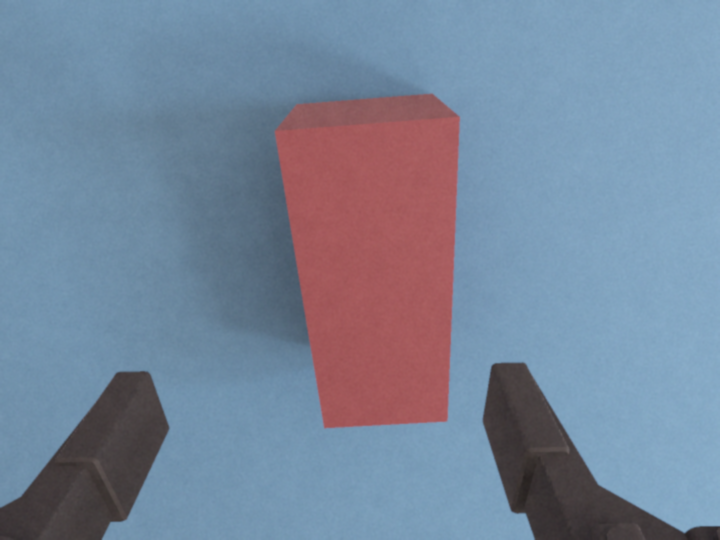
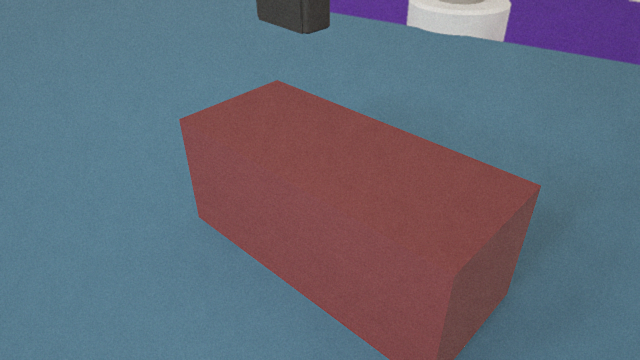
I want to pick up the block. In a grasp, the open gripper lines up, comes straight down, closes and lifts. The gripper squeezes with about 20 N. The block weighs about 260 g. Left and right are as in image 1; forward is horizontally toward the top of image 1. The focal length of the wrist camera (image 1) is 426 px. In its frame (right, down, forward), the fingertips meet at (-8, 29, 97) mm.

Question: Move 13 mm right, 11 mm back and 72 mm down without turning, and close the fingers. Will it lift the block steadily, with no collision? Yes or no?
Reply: Yes

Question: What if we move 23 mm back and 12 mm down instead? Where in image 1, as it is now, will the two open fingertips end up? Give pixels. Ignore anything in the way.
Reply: (197, 428) and (462, 422)

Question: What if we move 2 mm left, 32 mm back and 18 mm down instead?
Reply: (203, 431) and (448, 425)

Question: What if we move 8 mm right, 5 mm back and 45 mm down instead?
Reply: (246, 306) and (472, 300)

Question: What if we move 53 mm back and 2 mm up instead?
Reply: (201, 539) and (460, 534)

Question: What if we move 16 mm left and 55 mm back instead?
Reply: (149, 536) and (403, 531)

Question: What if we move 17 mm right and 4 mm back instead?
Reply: (239, 413) and (557, 406)

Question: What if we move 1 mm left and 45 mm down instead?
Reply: (214, 294) and (445, 288)

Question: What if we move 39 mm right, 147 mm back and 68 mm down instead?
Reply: (348, 501) and (485, 498)
